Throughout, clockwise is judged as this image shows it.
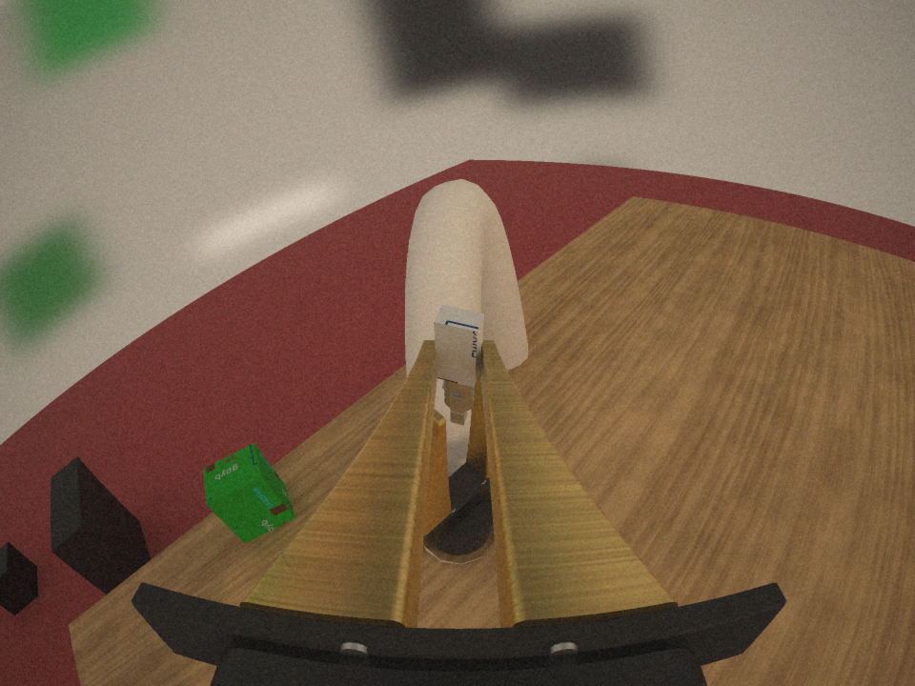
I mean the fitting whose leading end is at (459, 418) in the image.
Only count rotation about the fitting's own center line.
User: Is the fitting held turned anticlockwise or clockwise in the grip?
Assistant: Clockwise

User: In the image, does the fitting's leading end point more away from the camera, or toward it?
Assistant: Away
